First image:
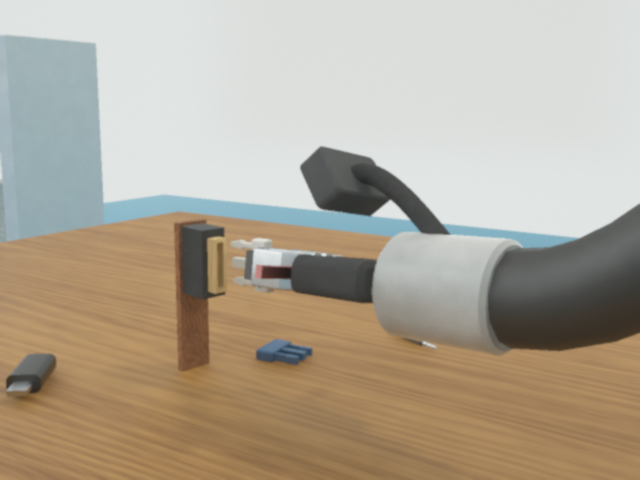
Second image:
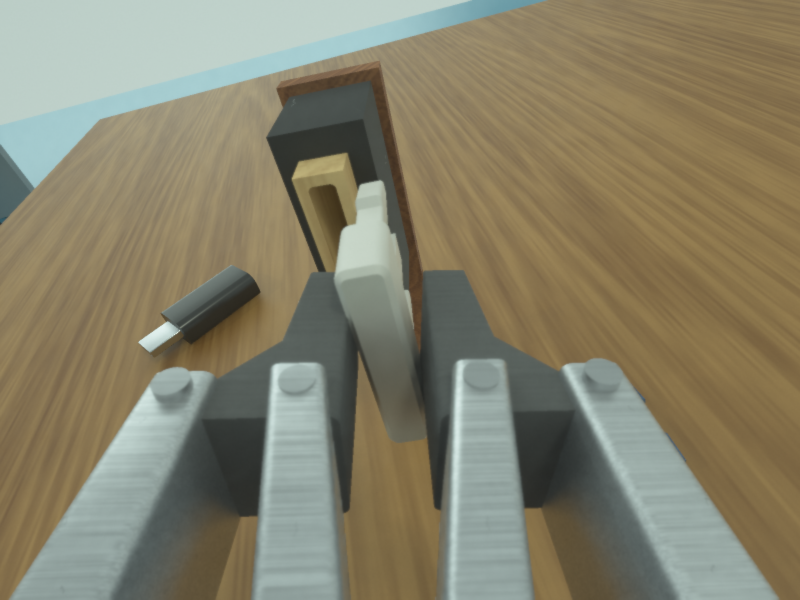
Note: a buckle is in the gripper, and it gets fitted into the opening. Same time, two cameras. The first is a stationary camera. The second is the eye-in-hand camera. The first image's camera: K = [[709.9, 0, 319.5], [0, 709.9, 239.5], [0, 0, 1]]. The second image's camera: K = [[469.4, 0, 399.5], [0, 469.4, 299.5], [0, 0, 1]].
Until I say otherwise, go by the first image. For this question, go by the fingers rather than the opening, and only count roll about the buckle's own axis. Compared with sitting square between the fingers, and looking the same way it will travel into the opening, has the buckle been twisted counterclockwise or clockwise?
counterclockwise

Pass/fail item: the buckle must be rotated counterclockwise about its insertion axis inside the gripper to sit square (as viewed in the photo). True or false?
False
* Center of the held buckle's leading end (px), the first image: x=234, y=261
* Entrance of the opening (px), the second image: x=343, y=254

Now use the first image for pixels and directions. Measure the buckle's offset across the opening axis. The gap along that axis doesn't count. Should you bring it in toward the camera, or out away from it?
In toward the camera

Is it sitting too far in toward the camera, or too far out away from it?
Too far out away from it
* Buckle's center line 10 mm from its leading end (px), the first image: x=242, y=263
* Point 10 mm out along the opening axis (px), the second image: x=339, y=280
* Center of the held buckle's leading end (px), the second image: x=387, y=247
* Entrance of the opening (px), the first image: x=220, y=265
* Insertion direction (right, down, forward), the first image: [-0.72, -0.14, 0.68]
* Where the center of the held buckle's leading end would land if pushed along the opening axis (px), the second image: x=387, y=241
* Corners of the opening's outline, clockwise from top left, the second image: x=306, y=188, x=334, y=183, x=374, y=309, x=351, y=312
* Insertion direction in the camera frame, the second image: [0.02, -0.66, 0.75]
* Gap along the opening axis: 3 mm

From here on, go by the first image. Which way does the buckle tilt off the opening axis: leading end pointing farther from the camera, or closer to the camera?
Closer
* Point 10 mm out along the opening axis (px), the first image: x=228, y=268
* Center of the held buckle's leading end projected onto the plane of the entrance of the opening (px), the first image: x=232, y=261
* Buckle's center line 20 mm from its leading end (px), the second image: x=388, y=299
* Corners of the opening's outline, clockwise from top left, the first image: x=217, y=242, x=223, y=241, x=224, y=288, x=217, y=289
